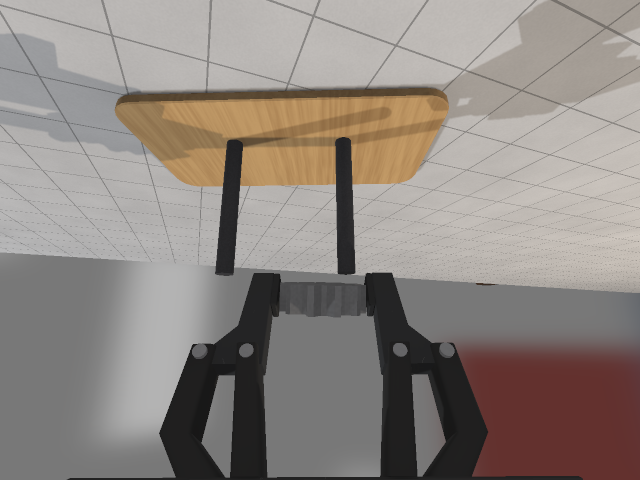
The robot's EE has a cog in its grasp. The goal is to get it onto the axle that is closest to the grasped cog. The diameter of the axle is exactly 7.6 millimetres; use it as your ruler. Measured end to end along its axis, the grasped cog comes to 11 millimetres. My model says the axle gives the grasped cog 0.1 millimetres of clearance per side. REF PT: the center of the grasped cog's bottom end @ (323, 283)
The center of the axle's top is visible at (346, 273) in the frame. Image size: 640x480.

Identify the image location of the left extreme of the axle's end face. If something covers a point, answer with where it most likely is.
(337, 273)

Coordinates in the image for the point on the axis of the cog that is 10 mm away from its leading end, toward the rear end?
(322, 308)

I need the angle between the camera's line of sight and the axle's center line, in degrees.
79.9 deg

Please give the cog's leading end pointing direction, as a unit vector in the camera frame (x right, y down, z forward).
[0.03, -1.00, 0.10]

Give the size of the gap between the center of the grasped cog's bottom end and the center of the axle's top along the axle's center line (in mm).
4.9 mm

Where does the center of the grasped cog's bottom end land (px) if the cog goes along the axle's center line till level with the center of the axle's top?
(323, 271)

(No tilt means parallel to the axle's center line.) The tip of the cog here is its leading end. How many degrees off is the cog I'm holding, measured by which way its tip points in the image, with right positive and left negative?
2.2°

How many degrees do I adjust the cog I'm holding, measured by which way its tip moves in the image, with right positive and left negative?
-2.2°

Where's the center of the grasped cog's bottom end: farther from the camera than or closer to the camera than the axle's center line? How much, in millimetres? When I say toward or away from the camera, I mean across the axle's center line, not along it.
Hard to tell from this view: probably between 10.0 mm closer and 0.0 mm. I'd look again from closer, or from another side.

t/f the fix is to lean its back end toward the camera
true

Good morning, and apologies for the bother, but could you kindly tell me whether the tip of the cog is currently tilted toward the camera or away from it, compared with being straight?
Toward

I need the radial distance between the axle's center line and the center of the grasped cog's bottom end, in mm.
10.6 mm
